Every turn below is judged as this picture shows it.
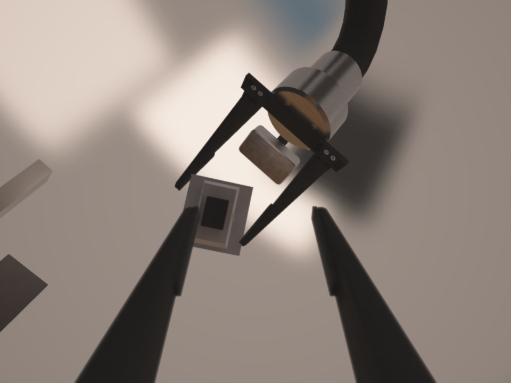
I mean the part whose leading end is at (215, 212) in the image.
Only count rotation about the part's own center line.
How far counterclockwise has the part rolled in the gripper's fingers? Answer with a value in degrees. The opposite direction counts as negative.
30

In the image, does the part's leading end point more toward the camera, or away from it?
toward
